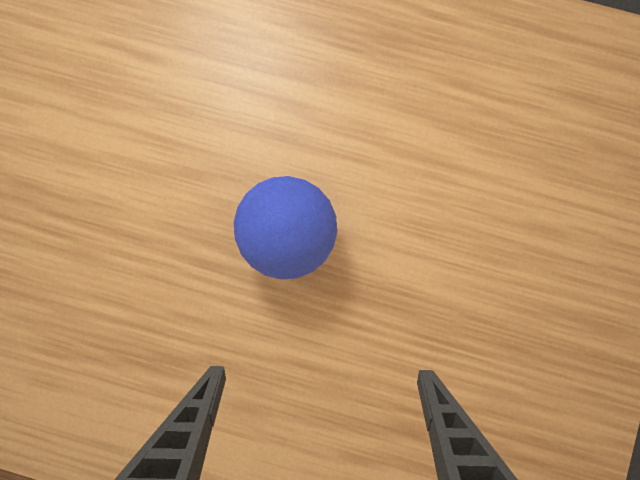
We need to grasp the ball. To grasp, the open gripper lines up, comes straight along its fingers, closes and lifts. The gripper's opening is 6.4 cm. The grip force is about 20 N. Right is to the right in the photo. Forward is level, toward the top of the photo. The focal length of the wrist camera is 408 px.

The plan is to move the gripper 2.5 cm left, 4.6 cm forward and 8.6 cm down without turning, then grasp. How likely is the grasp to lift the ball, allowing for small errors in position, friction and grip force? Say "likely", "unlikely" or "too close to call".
unlikely

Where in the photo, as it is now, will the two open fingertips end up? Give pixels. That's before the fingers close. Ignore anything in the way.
(220, 246) and (337, 247)

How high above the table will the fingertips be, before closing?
4.8 cm
